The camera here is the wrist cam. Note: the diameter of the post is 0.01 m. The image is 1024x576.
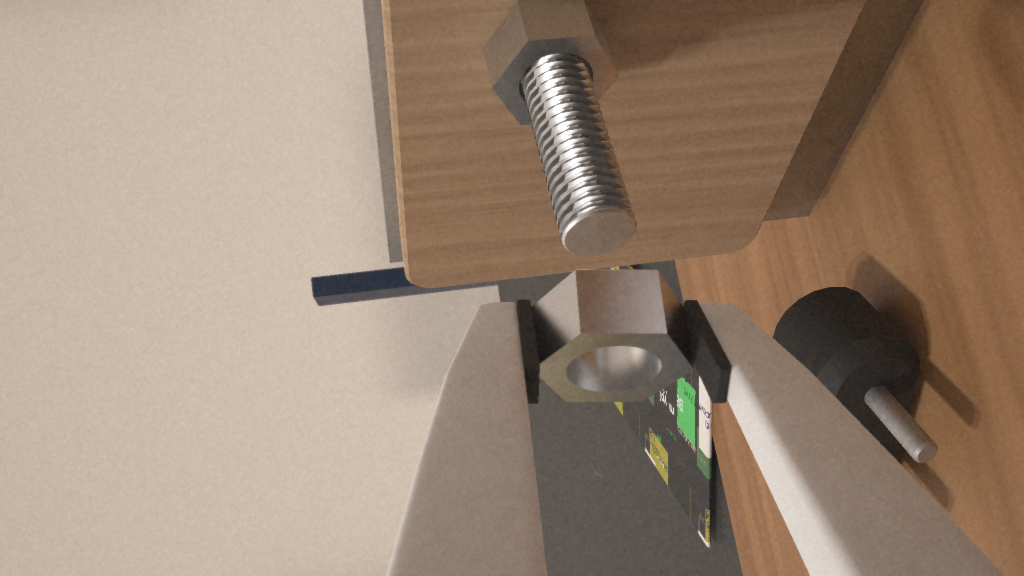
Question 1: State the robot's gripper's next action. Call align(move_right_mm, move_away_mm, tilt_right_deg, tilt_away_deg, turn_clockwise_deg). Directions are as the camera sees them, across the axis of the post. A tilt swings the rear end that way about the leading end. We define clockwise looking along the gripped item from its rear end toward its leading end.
align(1.6, 0.6, 8, 3, 0)
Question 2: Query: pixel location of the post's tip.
(600, 234)
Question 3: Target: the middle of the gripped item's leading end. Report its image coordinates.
(607, 306)
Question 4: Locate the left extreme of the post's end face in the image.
(563, 245)
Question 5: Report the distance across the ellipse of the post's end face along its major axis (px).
77
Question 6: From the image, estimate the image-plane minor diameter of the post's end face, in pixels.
43
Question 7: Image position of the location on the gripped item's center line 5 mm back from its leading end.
(610, 343)
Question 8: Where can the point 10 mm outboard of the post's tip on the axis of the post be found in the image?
(619, 301)
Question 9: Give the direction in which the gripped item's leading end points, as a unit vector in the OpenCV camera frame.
[-0.03, -0.83, 0.56]
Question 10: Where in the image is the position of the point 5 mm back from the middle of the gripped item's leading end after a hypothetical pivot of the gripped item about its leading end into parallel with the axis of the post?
(617, 342)
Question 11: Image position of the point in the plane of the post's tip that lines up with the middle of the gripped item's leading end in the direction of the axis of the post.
(587, 235)
